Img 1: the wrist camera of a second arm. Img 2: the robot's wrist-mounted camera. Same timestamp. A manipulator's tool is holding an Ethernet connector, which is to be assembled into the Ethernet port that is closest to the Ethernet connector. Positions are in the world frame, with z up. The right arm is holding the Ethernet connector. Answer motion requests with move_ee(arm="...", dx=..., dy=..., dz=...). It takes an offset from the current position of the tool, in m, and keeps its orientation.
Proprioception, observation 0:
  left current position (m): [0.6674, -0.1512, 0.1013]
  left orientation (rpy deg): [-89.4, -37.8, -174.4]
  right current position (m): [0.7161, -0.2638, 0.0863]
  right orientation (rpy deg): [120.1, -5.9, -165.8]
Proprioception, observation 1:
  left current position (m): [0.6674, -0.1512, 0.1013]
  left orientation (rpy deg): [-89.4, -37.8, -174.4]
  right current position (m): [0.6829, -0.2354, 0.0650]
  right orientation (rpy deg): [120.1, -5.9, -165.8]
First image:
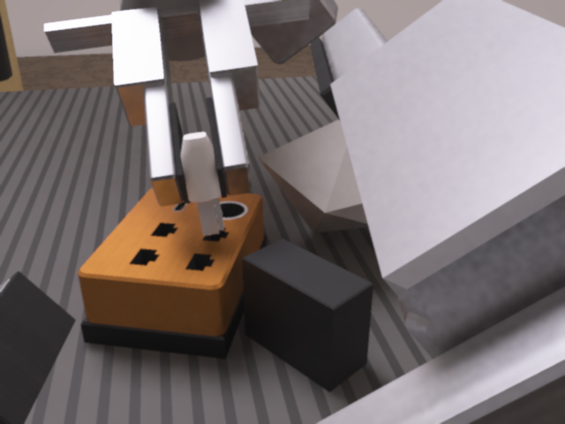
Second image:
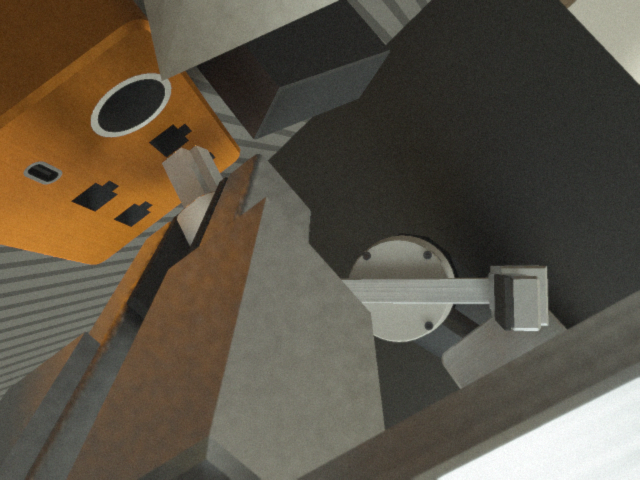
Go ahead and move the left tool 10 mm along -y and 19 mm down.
move_ee(arm="left", dx=0.0000, dy=-0.0100, dz=-0.0190)
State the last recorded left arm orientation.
[-89.4, -37.8, -174.4]
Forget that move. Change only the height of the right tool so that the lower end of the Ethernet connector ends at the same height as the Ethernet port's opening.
move_ee(arm="right", dx=0.0000, dy=0.0000, dz=-0.0043)
